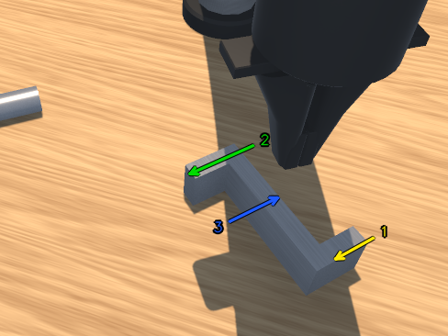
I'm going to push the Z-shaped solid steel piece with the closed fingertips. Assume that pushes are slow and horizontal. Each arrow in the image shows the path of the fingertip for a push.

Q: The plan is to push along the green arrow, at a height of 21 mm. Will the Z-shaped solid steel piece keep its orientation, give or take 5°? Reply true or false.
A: false

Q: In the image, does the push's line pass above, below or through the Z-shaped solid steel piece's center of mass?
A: Above it

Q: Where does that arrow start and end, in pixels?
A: From (253, 145) to (190, 173)
